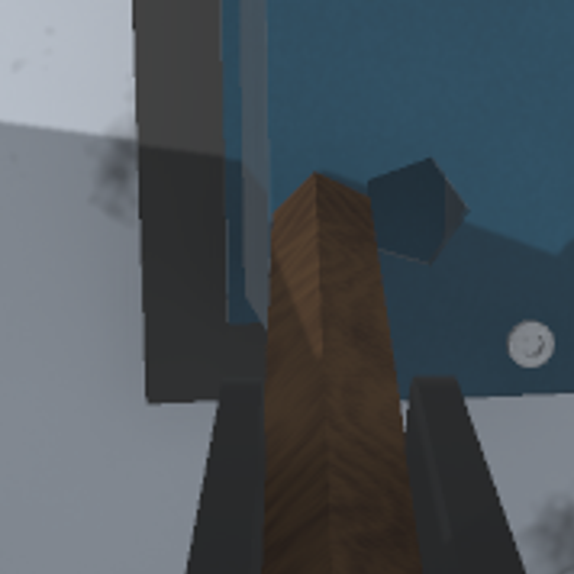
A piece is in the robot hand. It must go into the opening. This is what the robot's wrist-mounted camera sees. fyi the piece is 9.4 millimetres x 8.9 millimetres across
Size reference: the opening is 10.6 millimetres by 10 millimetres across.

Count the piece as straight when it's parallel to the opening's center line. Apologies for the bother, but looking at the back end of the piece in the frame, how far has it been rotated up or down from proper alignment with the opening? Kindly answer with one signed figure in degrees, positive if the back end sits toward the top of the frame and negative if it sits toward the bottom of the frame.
-7°

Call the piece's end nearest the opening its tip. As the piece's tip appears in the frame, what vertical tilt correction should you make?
Tip tilted down

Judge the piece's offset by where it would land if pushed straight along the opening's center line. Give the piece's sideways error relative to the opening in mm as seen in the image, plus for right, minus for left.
-9.0 mm

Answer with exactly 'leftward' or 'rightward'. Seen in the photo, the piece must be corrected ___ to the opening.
rightward

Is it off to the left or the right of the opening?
left

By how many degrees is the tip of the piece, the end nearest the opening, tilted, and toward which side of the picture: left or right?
8° to the right

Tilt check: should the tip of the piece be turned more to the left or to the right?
left

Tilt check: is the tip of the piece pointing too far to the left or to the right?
right

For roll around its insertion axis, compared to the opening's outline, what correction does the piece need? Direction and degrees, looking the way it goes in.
Clockwise 28°

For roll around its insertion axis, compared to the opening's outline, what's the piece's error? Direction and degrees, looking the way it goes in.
Counterclockwise 28°

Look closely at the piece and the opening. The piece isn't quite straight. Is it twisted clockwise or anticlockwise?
anticlockwise
